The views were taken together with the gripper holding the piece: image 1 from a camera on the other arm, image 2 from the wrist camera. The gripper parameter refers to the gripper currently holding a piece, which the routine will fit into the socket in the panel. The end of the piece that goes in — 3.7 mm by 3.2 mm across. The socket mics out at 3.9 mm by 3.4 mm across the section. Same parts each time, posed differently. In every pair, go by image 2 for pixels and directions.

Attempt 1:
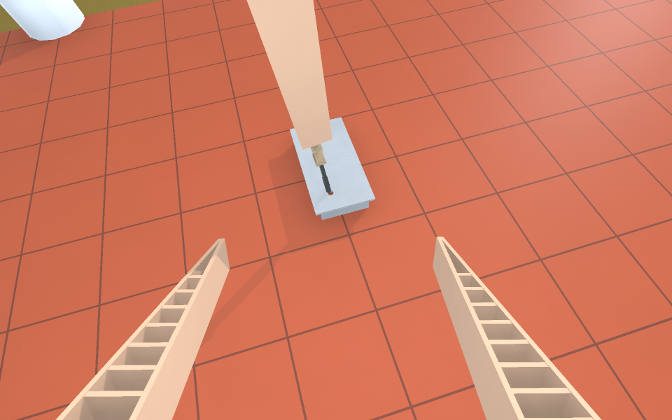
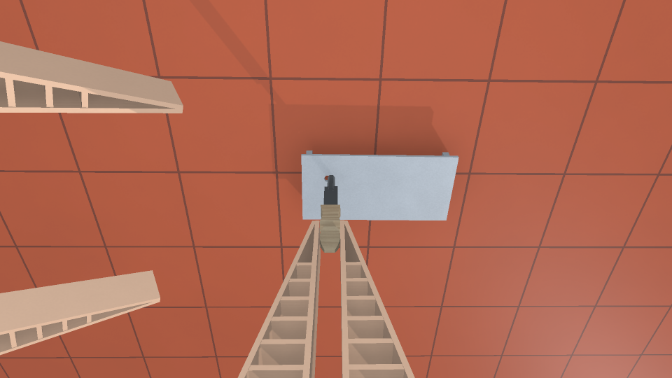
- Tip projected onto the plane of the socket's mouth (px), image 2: (331, 177)

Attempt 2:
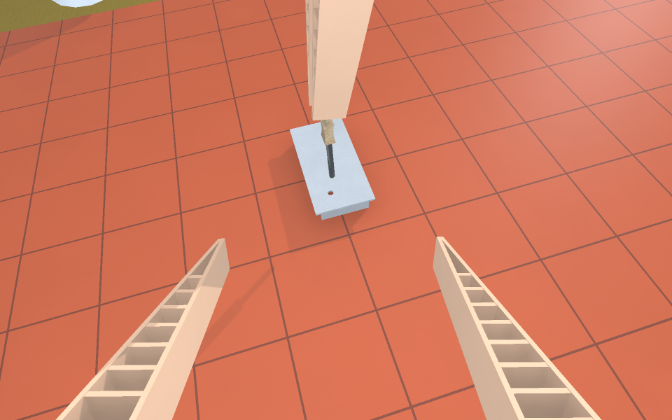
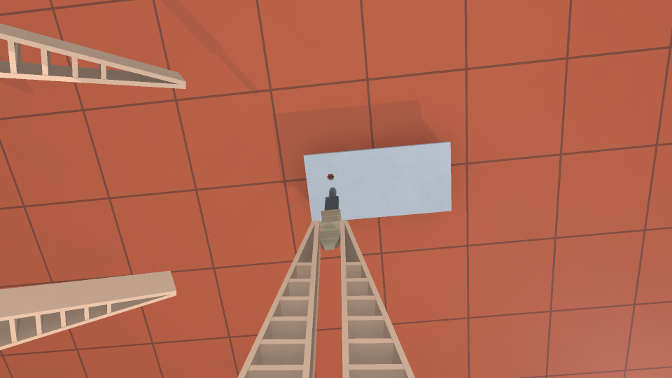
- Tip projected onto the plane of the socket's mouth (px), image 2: (333, 180)

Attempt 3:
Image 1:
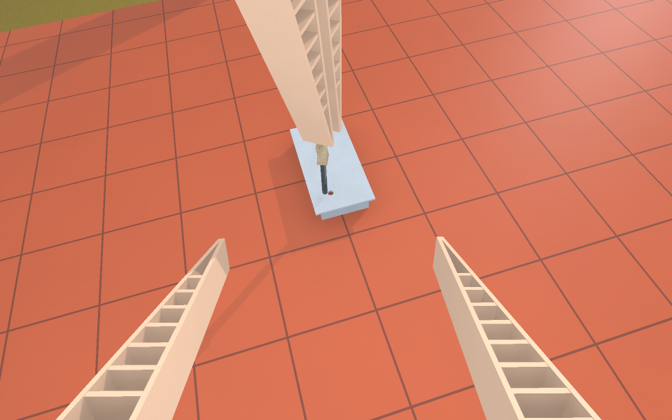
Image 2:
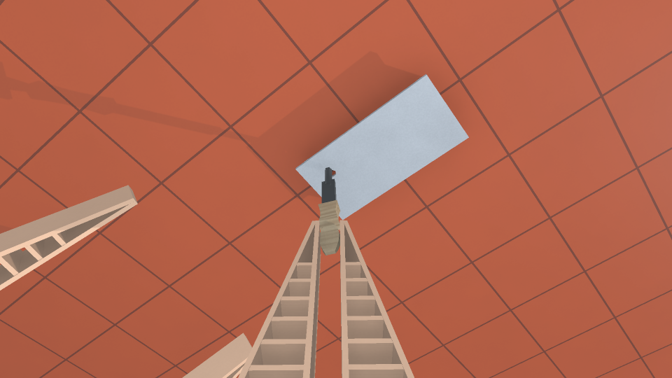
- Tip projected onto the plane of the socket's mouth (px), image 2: (328, 168)

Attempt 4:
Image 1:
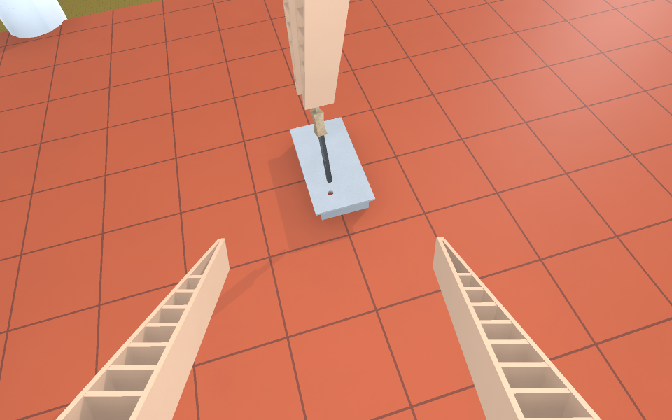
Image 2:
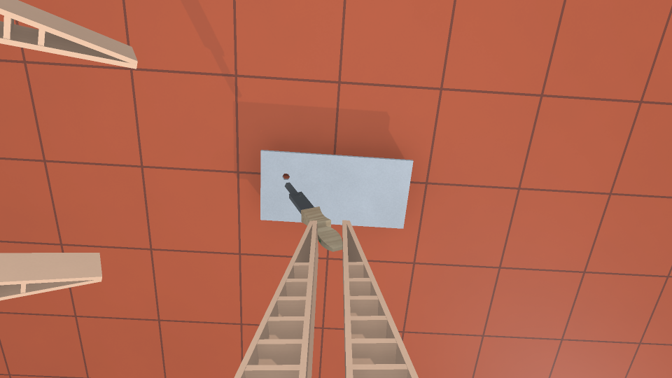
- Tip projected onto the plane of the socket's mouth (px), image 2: (289, 178)
